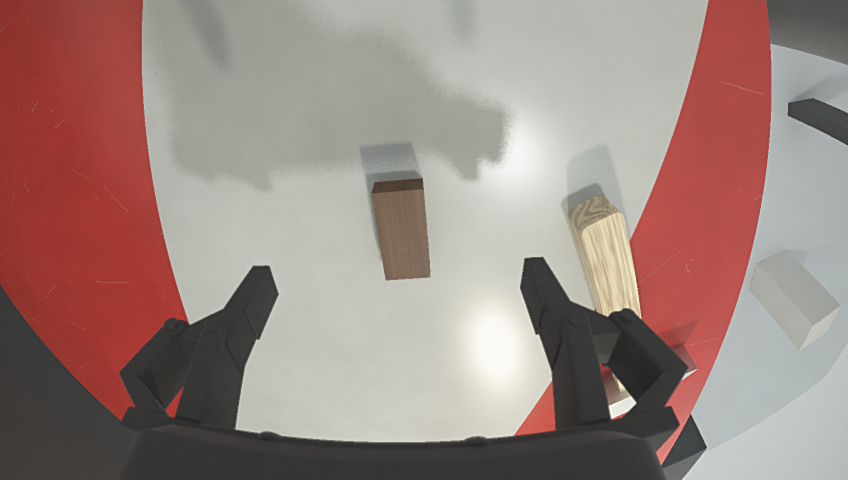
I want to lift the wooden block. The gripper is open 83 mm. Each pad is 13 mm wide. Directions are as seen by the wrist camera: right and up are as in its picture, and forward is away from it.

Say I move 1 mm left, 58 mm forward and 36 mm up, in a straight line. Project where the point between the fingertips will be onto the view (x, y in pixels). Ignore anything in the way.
[402, 190]

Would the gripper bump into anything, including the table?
Yes

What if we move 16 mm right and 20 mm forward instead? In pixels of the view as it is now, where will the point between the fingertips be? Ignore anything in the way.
[443, 272]

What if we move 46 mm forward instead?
[402, 267]

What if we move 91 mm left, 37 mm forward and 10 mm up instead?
[212, 244]

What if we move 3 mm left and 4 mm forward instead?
[387, 276]

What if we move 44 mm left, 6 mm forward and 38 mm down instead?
[280, 373]

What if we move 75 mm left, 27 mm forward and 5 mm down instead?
[230, 278]

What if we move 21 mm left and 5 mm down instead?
[330, 292]
